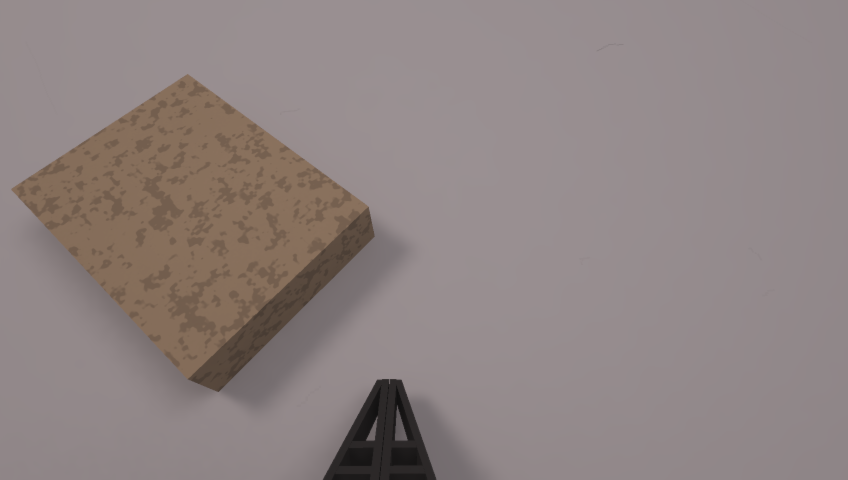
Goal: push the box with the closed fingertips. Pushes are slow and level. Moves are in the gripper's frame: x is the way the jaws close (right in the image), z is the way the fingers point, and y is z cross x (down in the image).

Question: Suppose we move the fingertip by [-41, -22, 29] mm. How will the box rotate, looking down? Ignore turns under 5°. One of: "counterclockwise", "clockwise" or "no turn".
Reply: no turn
